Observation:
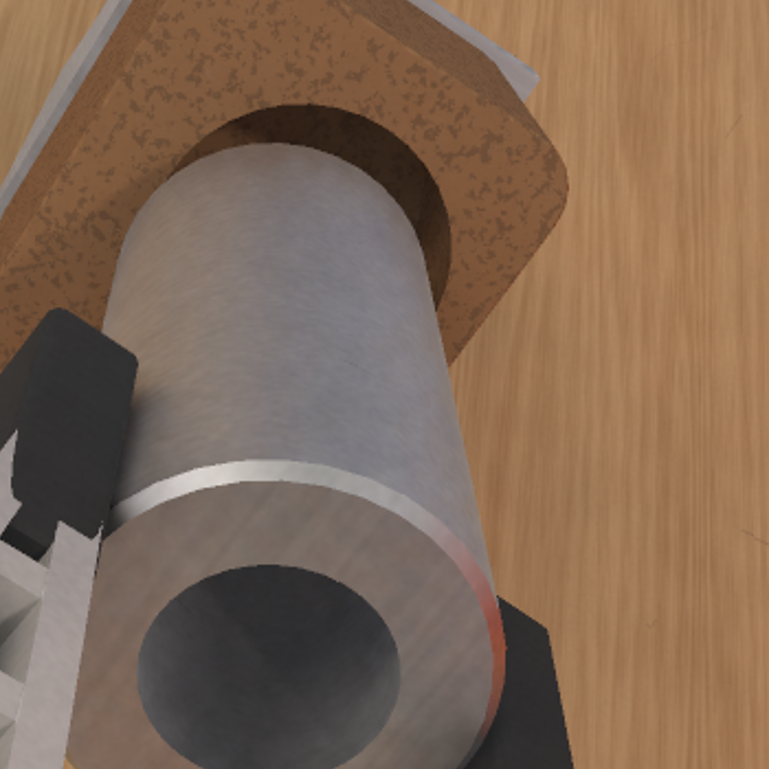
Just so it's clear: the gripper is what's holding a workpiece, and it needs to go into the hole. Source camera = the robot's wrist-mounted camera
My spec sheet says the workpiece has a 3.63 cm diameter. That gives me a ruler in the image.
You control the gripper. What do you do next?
Tilt the workpiece's rear end 3° to the right, pivoting on its tip. Move the workpiece 4.0 mm to the right and 1.0 mm toward the viewer. Then guide it straight in.
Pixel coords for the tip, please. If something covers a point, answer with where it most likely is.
(271, 295)
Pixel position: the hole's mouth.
(299, 255)
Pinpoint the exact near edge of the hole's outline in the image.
(279, 105)
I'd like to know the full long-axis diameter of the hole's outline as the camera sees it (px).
305 px
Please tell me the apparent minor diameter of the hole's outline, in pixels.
289 px
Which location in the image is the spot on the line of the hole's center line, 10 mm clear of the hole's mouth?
(304, 283)
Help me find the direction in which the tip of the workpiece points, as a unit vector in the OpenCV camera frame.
[0.00, -0.47, 0.88]
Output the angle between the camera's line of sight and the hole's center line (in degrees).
19°
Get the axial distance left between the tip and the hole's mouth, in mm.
9.5 mm
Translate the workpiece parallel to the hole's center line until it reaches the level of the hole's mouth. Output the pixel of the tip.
(268, 268)
